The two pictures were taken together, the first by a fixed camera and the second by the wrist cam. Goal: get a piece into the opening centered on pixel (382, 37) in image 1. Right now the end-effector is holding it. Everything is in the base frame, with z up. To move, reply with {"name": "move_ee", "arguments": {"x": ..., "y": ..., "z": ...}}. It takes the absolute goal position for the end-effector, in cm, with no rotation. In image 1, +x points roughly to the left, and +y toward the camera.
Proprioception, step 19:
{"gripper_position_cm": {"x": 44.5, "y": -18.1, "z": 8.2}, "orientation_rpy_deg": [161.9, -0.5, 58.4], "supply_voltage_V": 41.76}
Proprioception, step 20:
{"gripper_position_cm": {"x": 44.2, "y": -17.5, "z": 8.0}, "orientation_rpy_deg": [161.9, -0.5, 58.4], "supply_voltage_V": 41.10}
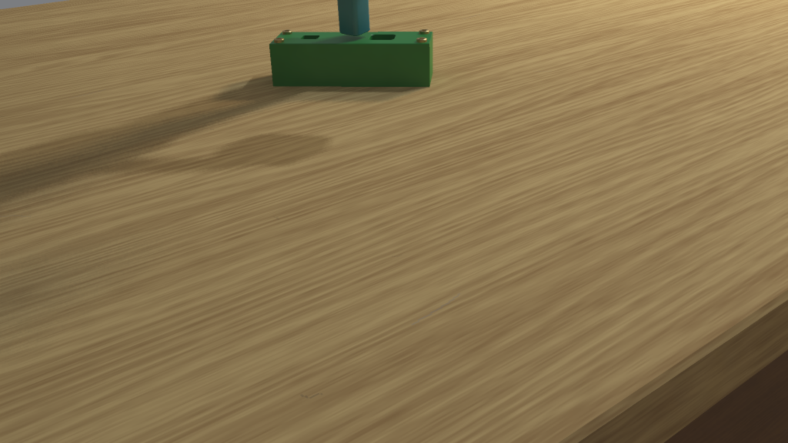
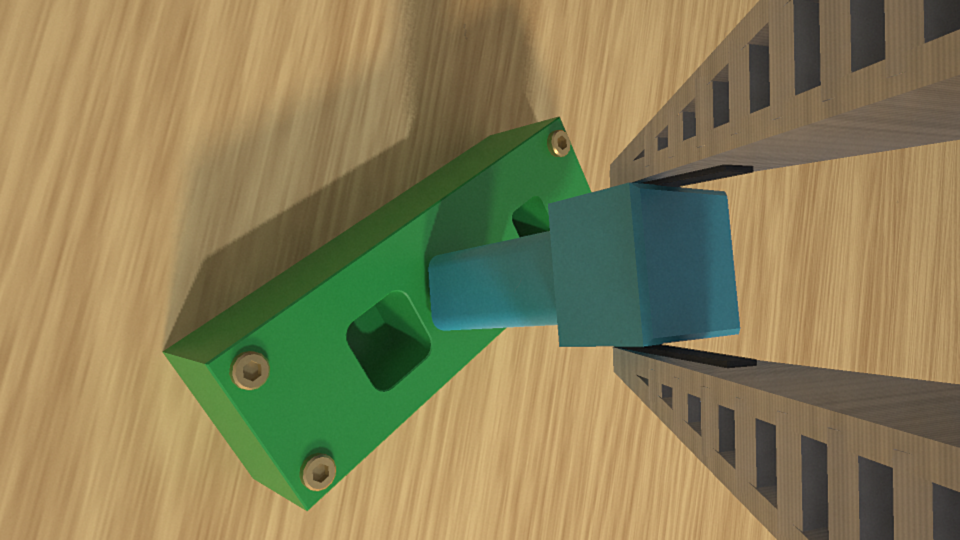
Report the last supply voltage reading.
41.10 V

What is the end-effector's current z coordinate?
8.0 cm
